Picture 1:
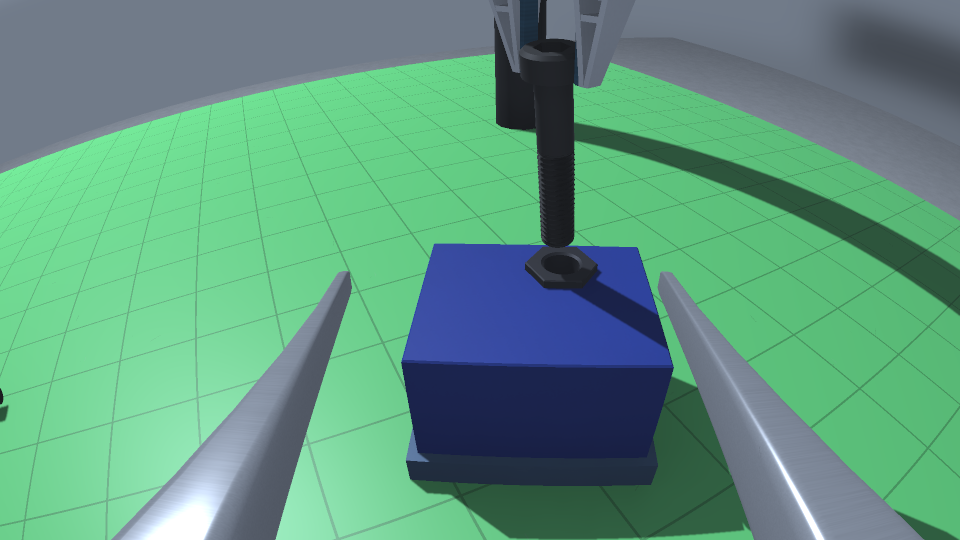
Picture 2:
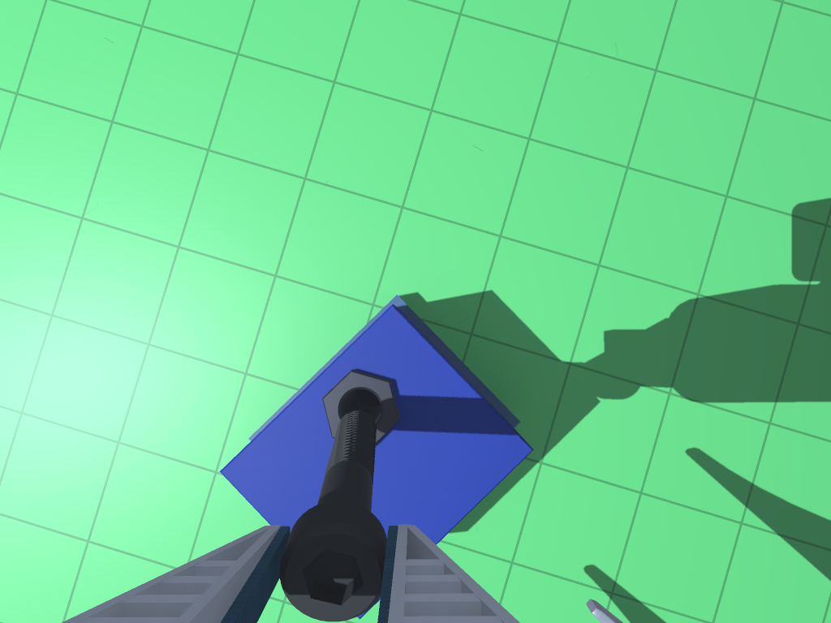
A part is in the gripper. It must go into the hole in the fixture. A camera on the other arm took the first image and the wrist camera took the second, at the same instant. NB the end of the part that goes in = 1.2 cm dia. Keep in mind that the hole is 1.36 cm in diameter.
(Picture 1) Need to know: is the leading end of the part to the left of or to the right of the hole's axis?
left
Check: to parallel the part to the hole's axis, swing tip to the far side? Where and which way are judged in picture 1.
no
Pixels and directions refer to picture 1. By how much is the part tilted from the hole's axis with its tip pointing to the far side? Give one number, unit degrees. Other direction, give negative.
8
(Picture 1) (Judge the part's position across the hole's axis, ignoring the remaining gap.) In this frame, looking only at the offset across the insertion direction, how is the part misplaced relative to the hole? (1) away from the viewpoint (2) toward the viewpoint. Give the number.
2
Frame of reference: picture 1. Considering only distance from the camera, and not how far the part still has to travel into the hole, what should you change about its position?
Move it farther from the camera
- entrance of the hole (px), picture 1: [561, 262]
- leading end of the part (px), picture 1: [557, 237]
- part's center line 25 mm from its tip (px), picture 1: [556, 177]
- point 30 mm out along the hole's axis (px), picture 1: [566, 188]
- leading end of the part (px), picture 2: [357, 427]
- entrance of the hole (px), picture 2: [360, 409]
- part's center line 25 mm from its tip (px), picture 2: [351, 463]
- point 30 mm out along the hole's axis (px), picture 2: [349, 430]
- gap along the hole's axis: 12 mm
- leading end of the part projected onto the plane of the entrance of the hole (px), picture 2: [361, 419]
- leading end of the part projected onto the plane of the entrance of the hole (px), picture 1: [556, 266]
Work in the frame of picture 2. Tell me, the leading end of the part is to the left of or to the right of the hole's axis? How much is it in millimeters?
0 mm
